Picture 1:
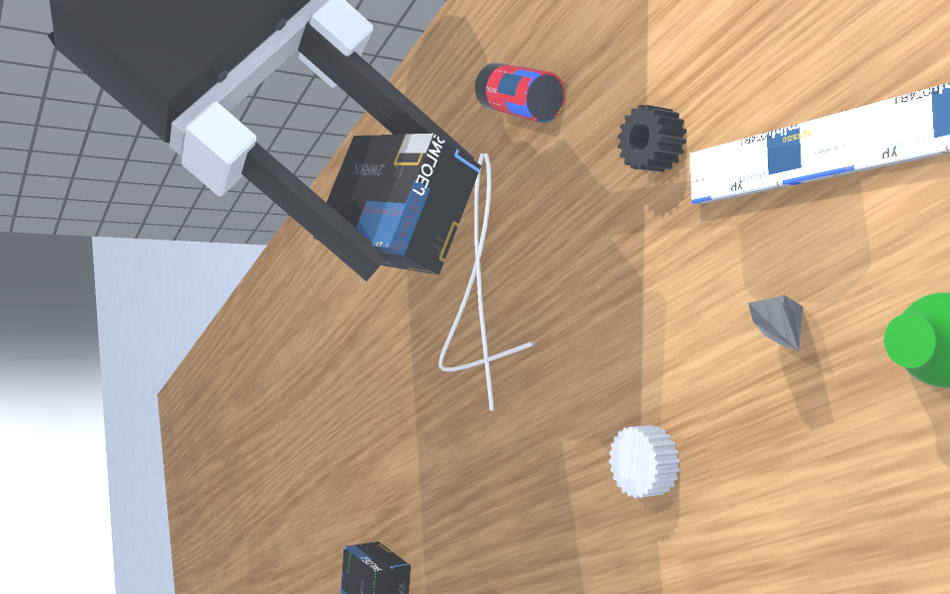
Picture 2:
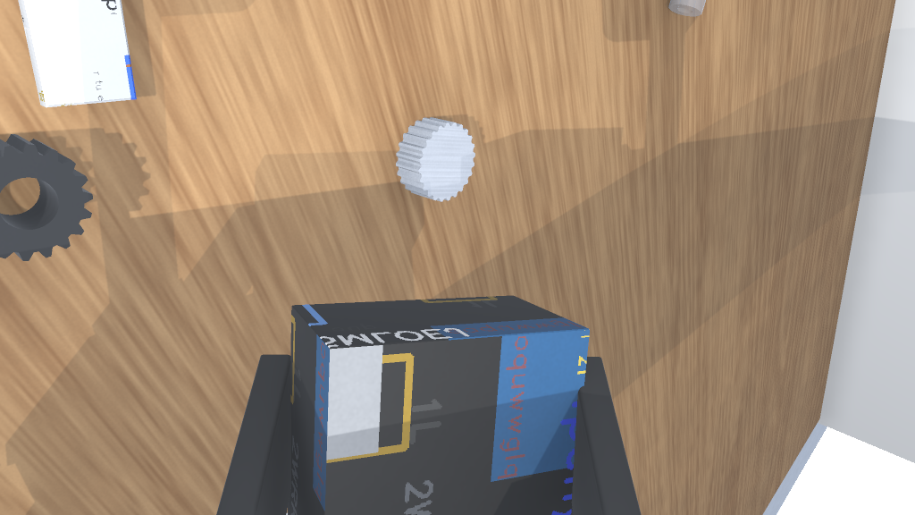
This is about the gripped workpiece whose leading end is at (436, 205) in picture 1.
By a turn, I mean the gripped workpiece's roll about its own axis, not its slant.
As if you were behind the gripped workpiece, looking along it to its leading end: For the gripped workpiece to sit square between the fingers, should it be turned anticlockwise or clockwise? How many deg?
24° anticlockwise

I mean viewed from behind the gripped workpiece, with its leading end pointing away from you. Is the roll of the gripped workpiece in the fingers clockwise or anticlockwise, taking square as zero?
Clockwise

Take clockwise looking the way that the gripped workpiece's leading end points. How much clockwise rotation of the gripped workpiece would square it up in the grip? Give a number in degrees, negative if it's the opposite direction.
-24
